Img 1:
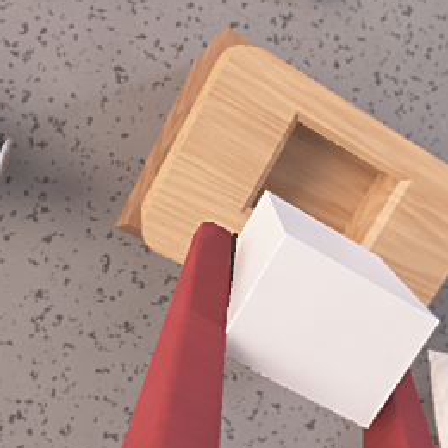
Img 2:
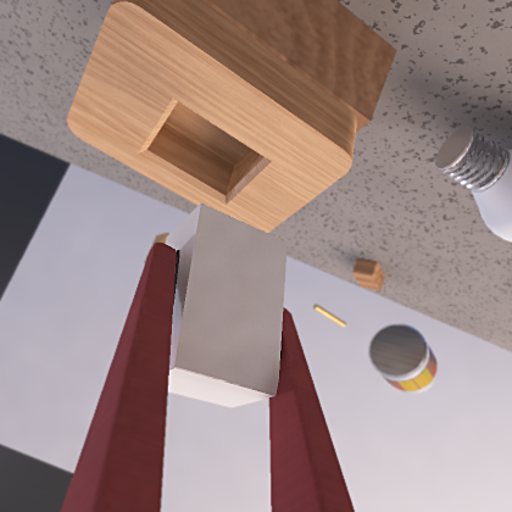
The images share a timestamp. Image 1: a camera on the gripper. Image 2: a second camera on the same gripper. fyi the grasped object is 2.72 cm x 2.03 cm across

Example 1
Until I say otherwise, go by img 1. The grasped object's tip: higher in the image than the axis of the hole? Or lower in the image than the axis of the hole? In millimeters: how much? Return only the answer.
Lower, 6 mm

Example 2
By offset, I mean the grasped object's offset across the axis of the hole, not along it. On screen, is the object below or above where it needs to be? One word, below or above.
below

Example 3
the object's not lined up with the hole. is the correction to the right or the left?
to the right

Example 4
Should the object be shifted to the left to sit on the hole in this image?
No

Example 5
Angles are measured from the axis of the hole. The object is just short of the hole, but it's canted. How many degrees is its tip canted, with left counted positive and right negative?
-6.3°

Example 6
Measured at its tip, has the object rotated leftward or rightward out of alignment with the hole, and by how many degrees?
Rightward, 6.3°

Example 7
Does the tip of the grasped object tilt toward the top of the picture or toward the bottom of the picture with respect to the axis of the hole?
Down

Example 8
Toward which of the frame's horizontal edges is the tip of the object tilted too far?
Toward the bottom edge
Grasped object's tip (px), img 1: (297, 265)
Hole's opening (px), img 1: (327, 196)
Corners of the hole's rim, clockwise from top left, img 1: (299, 121), (401, 183), (352, 264), (250, 210)
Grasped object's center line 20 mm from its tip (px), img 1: (309, 292)
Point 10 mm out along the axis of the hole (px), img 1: (338, 205)
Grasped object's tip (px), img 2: (226, 238)
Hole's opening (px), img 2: (202, 157)
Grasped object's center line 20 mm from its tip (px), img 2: (217, 303)
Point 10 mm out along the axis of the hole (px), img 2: (195, 179)
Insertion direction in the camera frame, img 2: [0.22, -0.84, 0.49]
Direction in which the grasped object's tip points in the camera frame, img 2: [0.11, -0.89, 0.44]
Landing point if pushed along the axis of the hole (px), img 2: (250, 151)
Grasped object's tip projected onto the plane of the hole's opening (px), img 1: (267, 222)

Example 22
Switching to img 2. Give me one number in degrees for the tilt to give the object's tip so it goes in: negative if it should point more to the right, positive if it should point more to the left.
-7.1°
